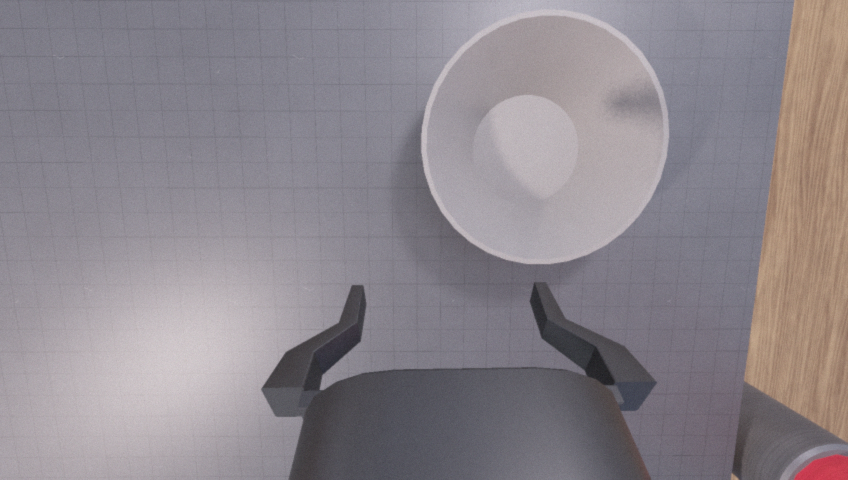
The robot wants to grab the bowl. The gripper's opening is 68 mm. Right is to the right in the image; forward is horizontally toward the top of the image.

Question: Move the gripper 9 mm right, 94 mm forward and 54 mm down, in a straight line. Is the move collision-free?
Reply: Yes

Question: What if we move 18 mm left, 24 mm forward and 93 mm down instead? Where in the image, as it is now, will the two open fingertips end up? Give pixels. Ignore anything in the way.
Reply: (359, 218) and (463, 216)

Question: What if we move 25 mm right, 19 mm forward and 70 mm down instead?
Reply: (425, 228) and (539, 227)
